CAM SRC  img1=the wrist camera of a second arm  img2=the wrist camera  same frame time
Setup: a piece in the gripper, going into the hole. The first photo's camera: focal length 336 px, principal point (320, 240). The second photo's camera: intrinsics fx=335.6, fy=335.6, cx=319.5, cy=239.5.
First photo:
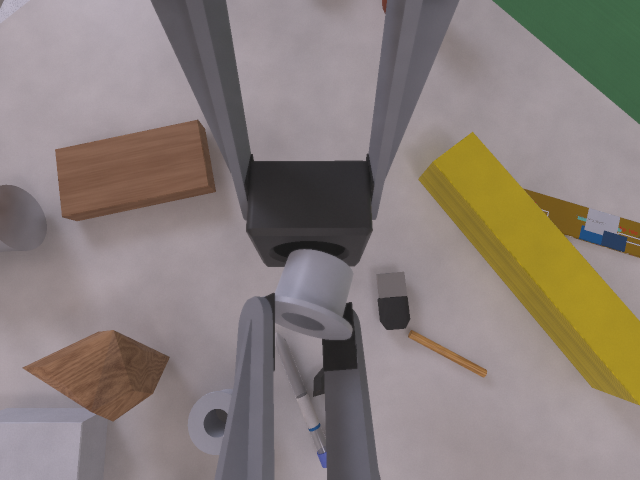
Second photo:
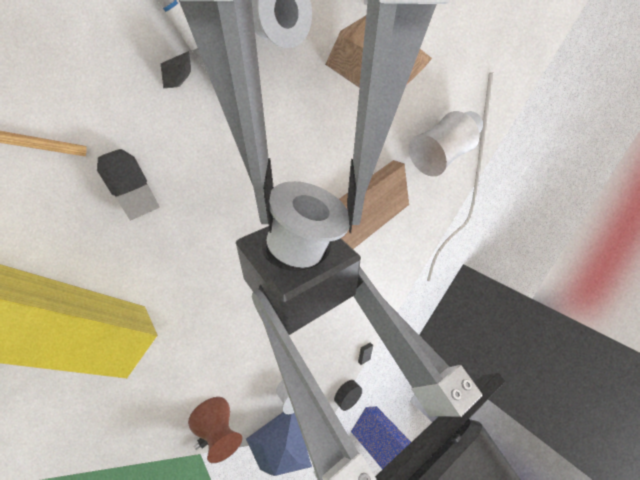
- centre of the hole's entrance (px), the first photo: (309, 254)
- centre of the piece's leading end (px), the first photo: (320, 267)
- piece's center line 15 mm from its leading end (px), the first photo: (310, 300)
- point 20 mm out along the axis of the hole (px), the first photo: (309, 299)
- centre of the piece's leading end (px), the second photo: (295, 245)
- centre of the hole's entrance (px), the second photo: (296, 244)
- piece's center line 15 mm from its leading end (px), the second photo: (304, 222)
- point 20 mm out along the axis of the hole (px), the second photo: (295, 214)
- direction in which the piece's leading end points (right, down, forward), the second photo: [-0.34, 0.70, 0.63]
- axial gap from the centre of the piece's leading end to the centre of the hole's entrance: 7.7 mm
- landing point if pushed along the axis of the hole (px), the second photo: (295, 256)
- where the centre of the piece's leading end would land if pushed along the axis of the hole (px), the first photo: (320, 249)

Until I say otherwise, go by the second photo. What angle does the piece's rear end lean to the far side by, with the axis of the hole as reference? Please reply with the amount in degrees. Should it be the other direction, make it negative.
0

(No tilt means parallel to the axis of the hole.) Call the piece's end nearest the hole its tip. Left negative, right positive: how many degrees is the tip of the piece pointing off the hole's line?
-19°

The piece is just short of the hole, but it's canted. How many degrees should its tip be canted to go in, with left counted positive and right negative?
-19°

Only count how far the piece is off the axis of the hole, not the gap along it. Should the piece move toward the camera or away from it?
away
